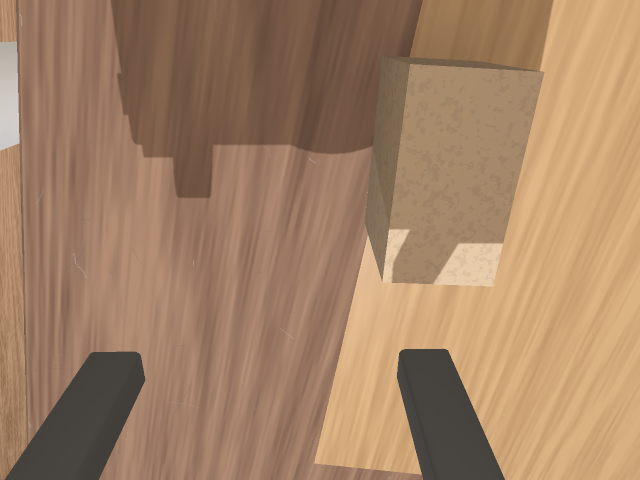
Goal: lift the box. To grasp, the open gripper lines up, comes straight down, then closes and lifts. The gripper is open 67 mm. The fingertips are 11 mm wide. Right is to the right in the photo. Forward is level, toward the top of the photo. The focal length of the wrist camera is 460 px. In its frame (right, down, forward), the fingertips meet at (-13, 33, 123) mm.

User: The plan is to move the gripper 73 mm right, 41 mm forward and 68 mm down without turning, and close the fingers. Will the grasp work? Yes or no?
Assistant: No

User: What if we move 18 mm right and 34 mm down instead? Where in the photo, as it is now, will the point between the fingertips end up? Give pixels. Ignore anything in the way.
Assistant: (334, 294)
